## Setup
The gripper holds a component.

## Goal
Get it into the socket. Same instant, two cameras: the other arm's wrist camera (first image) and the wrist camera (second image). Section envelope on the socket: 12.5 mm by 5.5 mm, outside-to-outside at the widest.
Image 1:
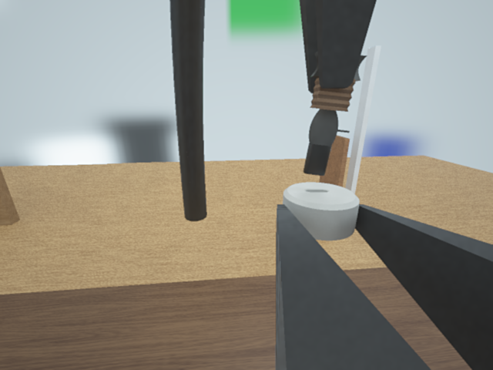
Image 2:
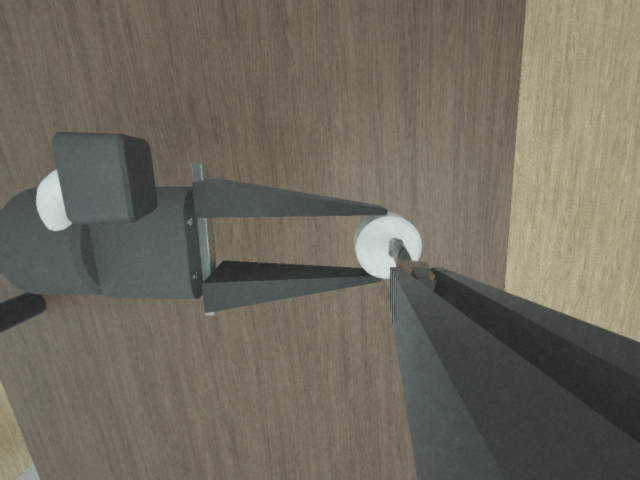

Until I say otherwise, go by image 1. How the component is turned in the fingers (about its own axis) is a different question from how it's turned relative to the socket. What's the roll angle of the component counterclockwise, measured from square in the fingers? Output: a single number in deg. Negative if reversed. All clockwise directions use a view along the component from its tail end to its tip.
-3.6
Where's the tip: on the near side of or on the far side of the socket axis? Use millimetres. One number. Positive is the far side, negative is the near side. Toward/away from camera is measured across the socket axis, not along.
-1.0
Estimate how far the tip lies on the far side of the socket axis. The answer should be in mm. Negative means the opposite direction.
-1.0
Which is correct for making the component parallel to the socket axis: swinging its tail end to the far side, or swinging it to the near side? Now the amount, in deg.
far side, 0.3 degrees
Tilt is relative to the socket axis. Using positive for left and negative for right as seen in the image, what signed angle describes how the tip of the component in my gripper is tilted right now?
6.2°
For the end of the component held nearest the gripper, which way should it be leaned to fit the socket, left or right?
left
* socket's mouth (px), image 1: (316, 190)
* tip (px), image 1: (313, 173)
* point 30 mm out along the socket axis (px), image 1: (322, 136)
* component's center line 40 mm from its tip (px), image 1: (330, 96)
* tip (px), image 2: (397, 248)
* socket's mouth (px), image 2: (393, 247)
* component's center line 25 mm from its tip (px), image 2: (405, 267)
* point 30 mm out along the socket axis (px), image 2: (405, 264)
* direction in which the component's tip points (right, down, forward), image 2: [0.10, -0.35, 0.93]
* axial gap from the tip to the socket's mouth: 9.7 mm
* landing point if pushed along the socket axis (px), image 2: (393, 243)
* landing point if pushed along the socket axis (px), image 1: (312, 190)
